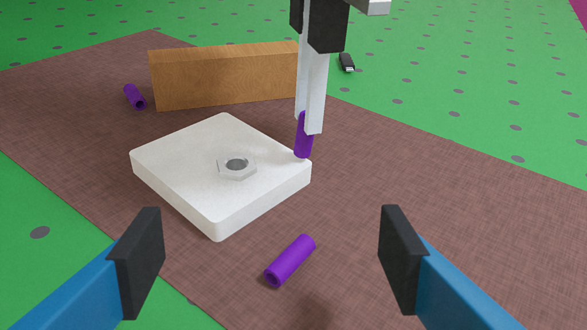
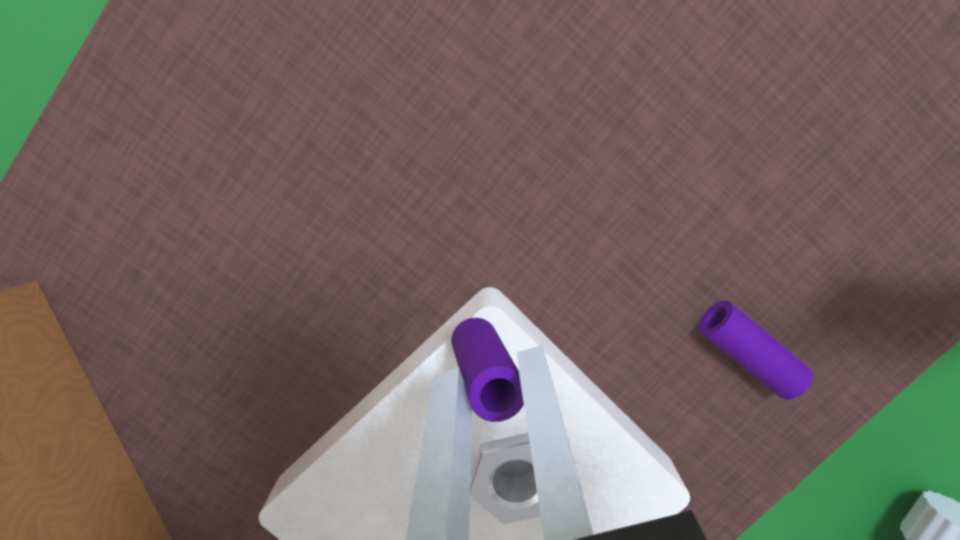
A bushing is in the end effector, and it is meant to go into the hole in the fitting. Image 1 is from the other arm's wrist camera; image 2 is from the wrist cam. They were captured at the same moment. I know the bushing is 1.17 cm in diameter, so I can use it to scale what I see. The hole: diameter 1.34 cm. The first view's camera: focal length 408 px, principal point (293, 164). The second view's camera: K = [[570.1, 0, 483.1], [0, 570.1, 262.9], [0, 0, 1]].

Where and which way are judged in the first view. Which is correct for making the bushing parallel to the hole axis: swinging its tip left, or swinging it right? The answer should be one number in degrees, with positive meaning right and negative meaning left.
3
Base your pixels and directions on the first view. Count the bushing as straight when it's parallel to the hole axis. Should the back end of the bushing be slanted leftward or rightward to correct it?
It should be slanted leftward.
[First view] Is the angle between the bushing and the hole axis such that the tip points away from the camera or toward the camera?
away
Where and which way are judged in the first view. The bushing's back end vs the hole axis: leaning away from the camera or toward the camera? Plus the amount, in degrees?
toward, 9 degrees
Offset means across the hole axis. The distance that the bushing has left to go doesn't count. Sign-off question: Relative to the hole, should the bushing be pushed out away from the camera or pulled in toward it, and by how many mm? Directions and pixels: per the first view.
In toward the camera, 11.9 mm
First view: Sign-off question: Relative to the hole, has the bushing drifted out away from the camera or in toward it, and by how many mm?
Out away from the camera, 11.9 mm
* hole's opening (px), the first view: (236, 163)
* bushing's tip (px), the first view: (301, 152)
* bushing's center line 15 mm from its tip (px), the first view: (305, 135)
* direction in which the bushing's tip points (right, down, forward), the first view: [-0.12, 0.70, 0.71]
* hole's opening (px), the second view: (517, 484)
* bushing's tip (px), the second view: (474, 339)
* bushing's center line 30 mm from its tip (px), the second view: (496, 391)
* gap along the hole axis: 1.1 mm
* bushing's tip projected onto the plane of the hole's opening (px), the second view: (474, 337)
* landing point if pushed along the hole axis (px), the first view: (301, 153)
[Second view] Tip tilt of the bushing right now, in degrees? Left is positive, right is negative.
+9°
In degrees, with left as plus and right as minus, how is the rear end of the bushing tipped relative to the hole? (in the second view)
-9°
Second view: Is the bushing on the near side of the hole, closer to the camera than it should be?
Yes
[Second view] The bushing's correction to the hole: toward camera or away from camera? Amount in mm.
Away from camera, 43.5 mm.
